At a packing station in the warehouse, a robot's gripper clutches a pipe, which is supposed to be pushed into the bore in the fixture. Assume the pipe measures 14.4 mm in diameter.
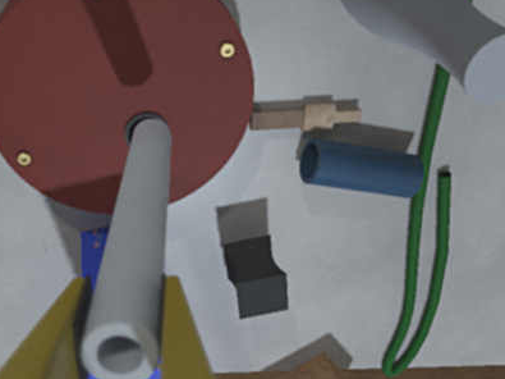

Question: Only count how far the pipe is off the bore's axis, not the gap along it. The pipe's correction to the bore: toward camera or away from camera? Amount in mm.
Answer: Away from camera, 11.3 mm.

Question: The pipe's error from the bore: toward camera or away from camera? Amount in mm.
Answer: Toward camera, 11.3 mm.

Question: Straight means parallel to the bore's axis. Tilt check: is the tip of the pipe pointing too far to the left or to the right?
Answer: right

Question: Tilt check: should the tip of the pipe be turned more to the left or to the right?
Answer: left

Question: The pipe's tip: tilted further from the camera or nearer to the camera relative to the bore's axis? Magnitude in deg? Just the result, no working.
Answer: 14 degrees further
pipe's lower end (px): [152, 137]
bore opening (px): [147, 134]
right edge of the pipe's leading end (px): [171, 134]
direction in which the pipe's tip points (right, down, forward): [0.01, -0.44, 0.90]
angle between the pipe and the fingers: 0 degrees
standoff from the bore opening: 23.2 mm
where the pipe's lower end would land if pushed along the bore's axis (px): [146, 109]
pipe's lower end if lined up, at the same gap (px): [153, 163]
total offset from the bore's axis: 11.4 mm
